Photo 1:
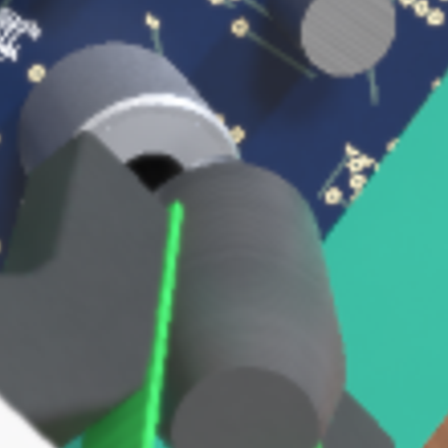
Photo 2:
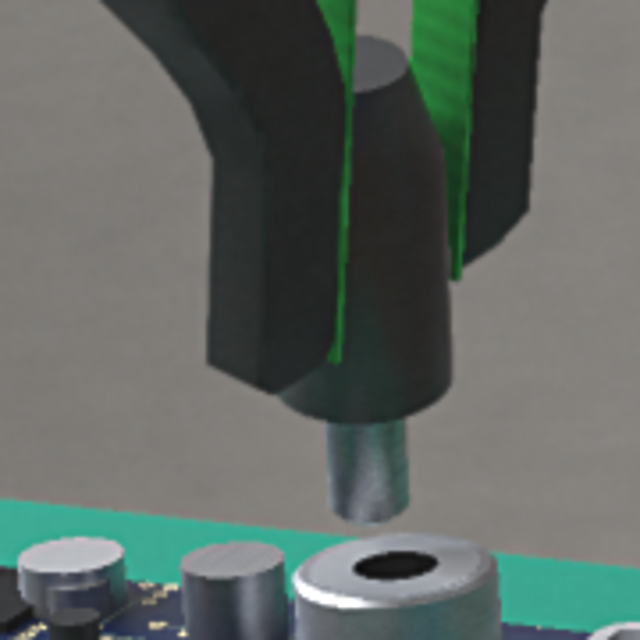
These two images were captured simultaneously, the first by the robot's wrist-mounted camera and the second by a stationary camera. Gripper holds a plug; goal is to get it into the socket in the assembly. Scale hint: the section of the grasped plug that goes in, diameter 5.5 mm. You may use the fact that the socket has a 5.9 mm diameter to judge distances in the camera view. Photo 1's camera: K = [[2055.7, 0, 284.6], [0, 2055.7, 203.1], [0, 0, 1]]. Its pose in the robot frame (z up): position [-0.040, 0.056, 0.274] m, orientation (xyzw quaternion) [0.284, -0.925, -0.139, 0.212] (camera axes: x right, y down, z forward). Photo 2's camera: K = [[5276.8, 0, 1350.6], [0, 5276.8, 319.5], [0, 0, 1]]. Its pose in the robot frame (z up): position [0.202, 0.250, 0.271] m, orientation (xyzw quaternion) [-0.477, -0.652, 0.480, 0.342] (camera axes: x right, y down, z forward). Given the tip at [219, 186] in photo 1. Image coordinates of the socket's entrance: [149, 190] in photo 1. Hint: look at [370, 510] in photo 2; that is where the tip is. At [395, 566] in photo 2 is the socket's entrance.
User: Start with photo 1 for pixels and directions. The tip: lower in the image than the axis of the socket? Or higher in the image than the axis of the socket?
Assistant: higher
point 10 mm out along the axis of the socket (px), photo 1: [188, 247]
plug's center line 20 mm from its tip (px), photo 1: [232, 310]
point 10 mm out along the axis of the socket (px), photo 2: [385, 428]
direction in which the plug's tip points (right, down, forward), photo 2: [-0.05, 0.85, 0.52]
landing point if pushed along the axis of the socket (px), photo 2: [372, 547]
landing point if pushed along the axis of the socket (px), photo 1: [208, 172]

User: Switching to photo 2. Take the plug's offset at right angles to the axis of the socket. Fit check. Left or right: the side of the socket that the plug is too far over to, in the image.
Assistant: Left

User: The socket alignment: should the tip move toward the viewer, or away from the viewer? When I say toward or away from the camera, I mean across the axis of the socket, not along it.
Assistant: toward
